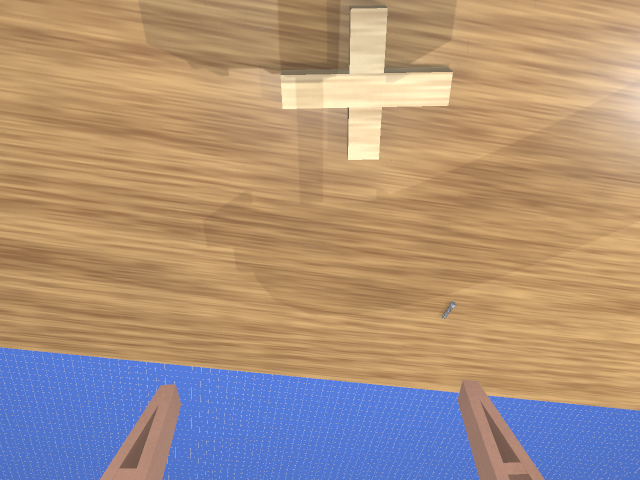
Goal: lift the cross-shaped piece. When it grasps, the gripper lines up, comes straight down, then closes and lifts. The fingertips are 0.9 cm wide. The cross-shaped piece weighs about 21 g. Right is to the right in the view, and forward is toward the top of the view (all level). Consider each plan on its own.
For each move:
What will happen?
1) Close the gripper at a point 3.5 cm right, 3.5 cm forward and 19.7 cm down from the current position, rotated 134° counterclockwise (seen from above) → It's held firmly, and lifts cleanly.
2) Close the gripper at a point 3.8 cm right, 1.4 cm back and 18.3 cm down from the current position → The fingers miss it, and close on air.
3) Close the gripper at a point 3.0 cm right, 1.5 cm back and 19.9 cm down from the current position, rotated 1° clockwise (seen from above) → It's held firmly, and lifts cleanly.
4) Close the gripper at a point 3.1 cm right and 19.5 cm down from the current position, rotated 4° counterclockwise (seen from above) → It's held firmly, and lifts cleanly.
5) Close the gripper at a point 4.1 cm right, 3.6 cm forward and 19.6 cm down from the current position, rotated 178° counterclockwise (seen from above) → A finger hits the cross-shaped piece on the way in.
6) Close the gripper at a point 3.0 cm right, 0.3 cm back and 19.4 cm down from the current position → It's held firmly, and lifts cleanly.
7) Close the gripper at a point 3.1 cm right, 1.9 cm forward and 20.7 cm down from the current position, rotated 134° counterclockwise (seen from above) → A finger hits the table on the way in.
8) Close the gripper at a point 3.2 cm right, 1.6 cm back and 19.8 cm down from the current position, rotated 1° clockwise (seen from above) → It's held firmly, and lifts cleanly.
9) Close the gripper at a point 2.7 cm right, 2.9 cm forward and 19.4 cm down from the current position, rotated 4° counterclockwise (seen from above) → A finger hits the cross-shaped piece on the way in.
